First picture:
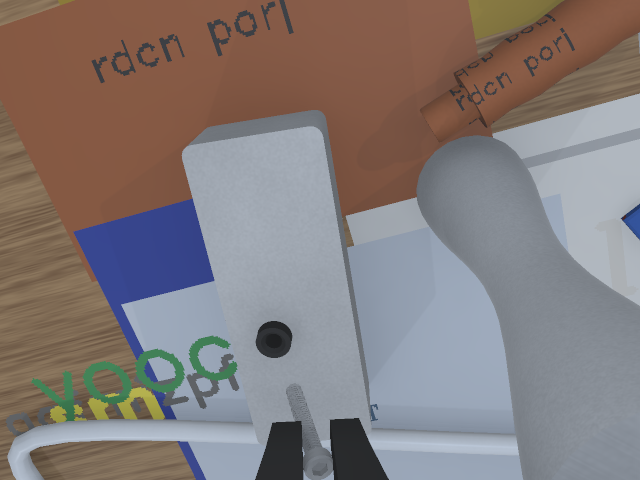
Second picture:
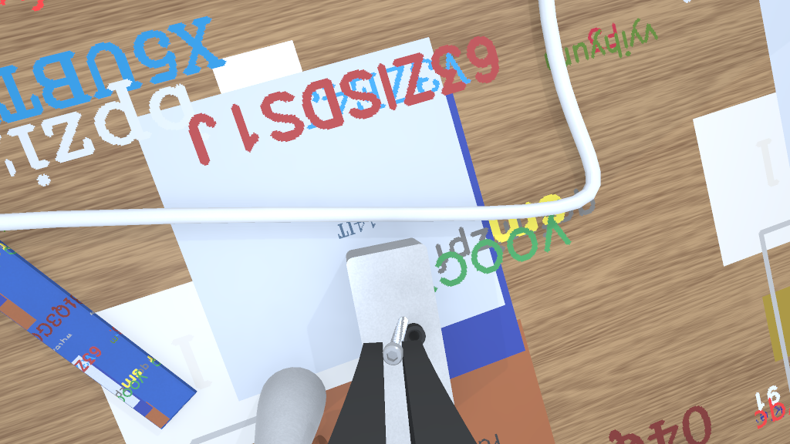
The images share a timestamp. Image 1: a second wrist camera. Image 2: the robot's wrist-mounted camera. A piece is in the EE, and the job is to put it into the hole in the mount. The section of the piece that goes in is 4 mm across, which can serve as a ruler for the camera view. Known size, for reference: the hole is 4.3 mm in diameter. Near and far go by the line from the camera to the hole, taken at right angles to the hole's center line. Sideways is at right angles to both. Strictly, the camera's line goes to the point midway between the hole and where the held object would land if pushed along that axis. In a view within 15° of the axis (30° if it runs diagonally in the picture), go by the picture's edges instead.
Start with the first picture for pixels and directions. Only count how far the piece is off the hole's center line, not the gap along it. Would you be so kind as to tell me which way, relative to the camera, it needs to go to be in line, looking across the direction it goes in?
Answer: Toward the camera

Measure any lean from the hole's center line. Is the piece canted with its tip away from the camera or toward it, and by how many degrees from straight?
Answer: Tip away from the camera, 5°

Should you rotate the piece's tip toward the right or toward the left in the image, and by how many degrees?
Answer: Toward the right, 15°

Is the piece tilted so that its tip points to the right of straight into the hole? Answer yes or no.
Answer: no

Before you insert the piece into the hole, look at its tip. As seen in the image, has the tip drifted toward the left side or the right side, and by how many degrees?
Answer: The left side, 15 degrees

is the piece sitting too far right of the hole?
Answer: yes

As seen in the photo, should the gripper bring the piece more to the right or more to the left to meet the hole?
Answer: It should bring it more to the left.

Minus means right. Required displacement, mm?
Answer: 6.8 mm
